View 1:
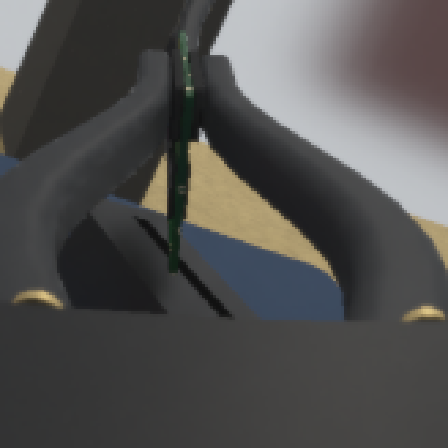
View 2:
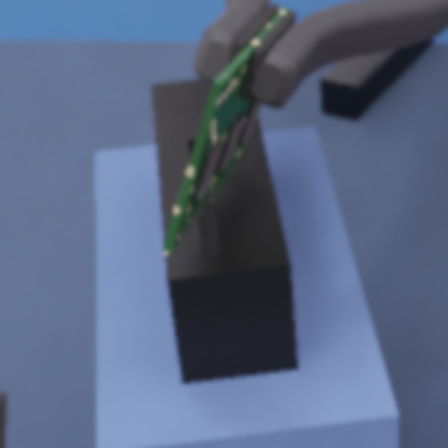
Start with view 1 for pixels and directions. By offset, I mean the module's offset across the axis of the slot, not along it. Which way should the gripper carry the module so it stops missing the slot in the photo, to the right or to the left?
It should carry it to the right.
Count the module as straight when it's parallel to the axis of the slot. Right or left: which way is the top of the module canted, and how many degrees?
Left, 17 degrees
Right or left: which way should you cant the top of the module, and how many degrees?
Right, 17 degrees
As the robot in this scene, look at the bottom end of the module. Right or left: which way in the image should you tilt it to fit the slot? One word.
left
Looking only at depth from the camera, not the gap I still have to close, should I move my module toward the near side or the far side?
Toward the near side.
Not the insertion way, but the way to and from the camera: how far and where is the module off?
9.8 mm too far from the camera
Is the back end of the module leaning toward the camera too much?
Yes
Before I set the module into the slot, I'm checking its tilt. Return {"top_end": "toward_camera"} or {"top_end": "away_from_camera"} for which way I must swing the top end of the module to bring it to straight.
{"top_end": "away_from_camera"}
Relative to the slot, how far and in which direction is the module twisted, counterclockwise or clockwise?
It's twisted 24° clockwise.
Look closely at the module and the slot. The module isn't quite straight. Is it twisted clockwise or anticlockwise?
clockwise
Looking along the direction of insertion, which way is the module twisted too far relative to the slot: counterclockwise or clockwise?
clockwise
